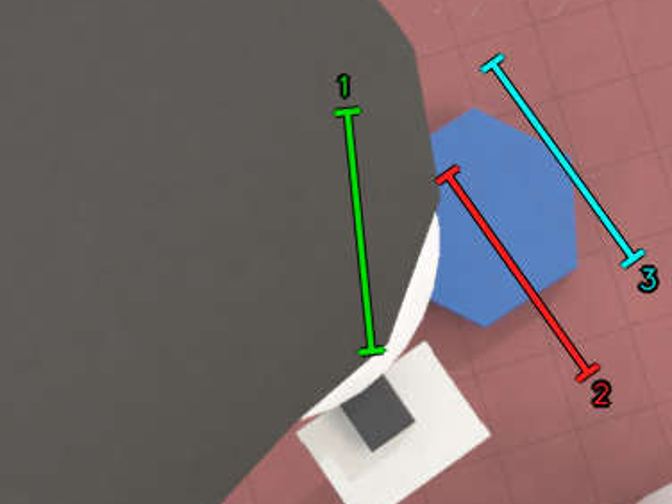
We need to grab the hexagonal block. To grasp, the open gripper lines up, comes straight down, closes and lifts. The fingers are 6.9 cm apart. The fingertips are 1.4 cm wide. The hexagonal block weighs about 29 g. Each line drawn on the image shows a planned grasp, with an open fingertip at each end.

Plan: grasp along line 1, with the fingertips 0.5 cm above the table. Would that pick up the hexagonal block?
No
